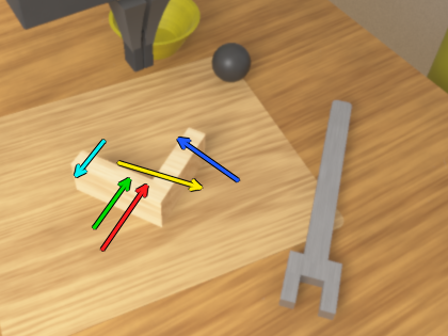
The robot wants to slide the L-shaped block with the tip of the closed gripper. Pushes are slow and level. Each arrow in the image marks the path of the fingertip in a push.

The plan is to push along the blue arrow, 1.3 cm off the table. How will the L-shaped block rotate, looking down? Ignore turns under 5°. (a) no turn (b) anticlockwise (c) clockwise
b
